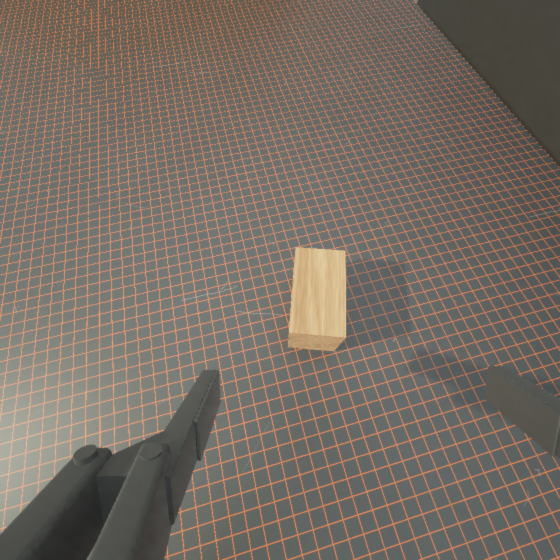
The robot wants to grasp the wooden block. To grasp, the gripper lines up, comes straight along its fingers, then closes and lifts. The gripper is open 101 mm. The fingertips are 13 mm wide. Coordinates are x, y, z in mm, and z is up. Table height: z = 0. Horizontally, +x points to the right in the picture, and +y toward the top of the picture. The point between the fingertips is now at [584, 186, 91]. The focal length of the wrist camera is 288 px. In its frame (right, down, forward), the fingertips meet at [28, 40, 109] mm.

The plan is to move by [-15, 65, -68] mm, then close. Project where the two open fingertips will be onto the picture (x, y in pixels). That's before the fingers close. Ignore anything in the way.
[225, 292] and [371, 290]

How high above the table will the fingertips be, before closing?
23 mm

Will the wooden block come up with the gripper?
Yes.
